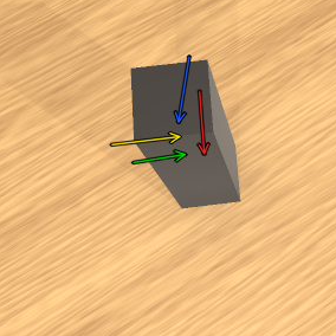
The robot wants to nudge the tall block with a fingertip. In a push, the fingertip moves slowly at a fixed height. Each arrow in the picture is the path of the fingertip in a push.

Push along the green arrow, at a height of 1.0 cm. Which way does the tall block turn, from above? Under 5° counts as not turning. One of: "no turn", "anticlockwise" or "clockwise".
clockwise
